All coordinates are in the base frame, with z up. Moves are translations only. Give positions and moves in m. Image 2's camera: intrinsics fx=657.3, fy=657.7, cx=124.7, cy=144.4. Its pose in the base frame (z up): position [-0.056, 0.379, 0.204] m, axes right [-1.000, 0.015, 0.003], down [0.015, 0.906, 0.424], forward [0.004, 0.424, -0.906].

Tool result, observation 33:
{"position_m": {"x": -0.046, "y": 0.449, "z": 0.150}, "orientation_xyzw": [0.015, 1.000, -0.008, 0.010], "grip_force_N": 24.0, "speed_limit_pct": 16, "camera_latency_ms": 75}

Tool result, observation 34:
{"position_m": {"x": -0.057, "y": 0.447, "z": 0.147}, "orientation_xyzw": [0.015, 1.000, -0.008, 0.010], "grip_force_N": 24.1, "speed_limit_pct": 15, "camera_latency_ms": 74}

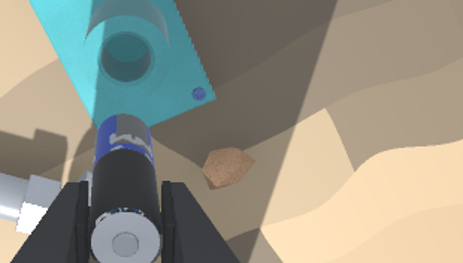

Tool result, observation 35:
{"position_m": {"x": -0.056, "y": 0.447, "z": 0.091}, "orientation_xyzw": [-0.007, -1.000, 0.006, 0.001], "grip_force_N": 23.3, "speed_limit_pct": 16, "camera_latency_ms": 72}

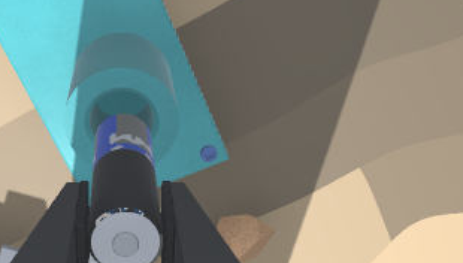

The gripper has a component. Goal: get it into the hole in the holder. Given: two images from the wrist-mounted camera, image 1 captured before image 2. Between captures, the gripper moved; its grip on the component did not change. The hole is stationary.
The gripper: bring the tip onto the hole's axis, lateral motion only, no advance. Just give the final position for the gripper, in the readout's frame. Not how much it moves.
{"x": -0.056, "y": 0.446, "z": 0.091}
